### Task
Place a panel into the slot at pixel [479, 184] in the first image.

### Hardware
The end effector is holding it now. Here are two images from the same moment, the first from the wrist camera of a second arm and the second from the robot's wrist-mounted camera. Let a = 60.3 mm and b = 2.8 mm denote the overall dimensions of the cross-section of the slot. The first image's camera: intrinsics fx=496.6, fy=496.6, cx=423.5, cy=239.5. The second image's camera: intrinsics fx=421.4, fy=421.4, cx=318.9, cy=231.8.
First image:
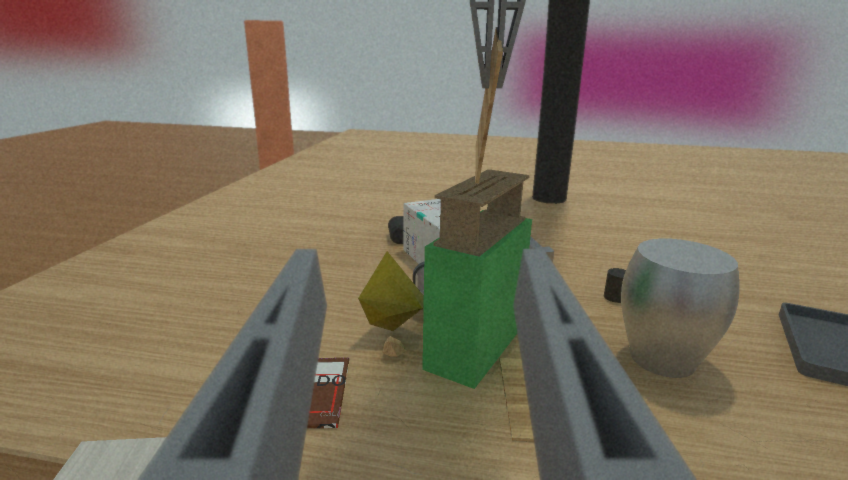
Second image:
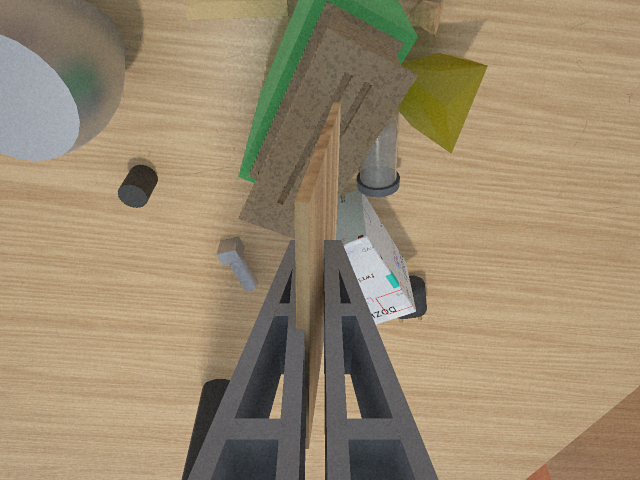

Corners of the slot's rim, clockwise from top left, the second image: x=364, y=82, x=372, y=85, x=299, y=211, x=293, y=208
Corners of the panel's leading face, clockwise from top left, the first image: x=475, y=144, x=478, y=145, x=478, y=183, x=475, y=183
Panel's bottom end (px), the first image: x=477, y=162
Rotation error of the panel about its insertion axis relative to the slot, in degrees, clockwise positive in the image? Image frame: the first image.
-26
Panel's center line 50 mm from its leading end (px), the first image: x=489, y=92
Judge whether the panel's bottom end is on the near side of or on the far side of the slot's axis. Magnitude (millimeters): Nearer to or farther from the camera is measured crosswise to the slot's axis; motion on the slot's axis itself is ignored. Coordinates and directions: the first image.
Far side, 5.5 mm
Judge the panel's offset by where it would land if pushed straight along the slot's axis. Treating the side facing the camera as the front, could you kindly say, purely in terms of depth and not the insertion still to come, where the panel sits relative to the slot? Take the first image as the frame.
Behind it
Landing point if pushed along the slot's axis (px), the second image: x=333, y=166
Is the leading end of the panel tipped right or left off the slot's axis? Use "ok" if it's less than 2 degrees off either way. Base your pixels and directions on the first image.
Left
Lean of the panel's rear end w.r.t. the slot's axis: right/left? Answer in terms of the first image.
Right
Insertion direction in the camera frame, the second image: [0.00, -0.66, 0.75]
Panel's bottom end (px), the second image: x=334, y=187
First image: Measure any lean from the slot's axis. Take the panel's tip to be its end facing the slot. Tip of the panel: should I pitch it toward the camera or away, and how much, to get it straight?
Toward, 14°
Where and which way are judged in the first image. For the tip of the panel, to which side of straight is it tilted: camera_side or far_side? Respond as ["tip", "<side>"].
["tip", "far_side"]
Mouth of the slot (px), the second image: x=328, y=153
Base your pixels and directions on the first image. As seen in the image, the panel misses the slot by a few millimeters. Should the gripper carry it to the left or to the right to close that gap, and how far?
To the right, 2.4 mm
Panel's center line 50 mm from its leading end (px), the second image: x=320, y=258
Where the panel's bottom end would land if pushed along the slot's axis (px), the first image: x=476, y=182
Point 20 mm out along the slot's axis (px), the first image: x=481, y=155
